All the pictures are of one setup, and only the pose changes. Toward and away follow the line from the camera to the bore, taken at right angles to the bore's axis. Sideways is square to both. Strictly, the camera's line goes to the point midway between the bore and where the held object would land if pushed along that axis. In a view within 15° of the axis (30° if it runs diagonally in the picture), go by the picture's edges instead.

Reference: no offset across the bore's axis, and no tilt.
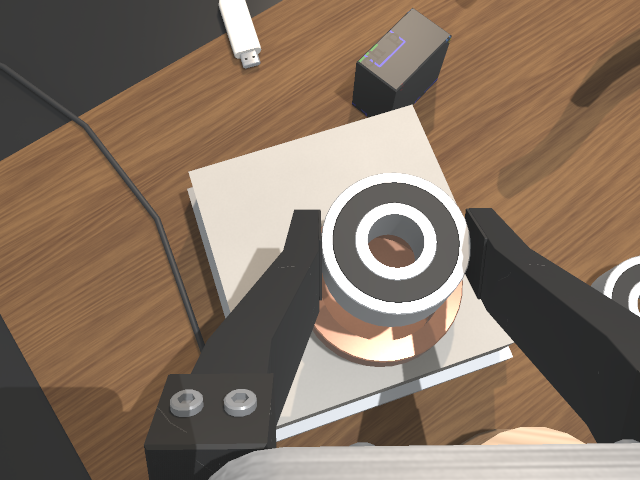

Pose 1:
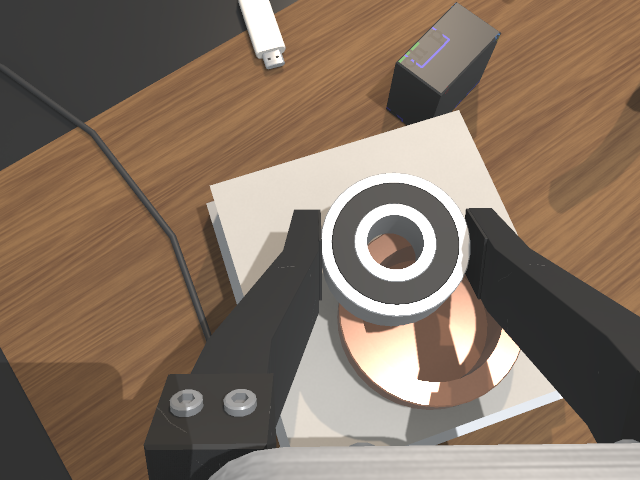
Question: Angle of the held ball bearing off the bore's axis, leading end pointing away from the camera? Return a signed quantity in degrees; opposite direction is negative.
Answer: 3
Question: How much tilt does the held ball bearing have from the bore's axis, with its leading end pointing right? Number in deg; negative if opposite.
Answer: 0
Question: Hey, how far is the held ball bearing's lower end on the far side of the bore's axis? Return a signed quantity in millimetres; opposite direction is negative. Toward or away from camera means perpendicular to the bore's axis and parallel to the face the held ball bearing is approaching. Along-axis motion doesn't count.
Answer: 7.2
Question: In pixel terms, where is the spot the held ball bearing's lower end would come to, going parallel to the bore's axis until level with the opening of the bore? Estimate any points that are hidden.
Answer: (389, 259)

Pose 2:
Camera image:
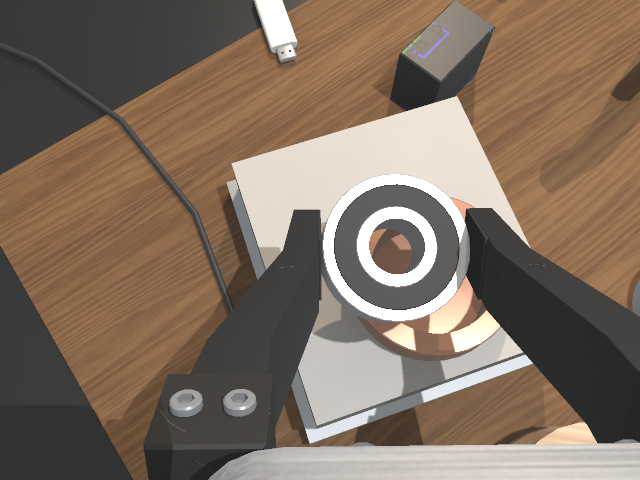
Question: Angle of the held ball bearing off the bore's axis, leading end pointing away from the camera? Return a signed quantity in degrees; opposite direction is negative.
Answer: 9
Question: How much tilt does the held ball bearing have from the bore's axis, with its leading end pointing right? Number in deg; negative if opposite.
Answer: -8
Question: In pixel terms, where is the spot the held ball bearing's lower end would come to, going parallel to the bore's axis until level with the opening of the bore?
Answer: (380, 270)

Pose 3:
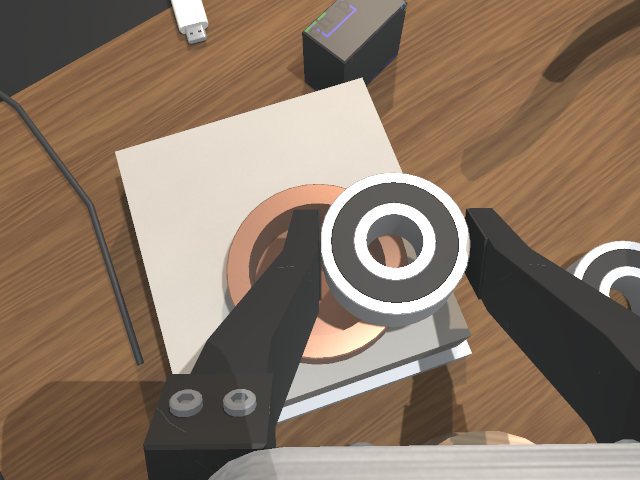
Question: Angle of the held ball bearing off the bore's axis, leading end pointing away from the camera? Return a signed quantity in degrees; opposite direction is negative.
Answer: 0
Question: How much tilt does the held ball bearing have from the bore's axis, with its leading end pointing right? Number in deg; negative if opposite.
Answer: 2
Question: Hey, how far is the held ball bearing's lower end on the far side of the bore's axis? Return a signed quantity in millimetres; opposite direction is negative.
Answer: 5.7
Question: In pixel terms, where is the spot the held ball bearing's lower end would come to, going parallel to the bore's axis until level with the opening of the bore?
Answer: (389, 260)
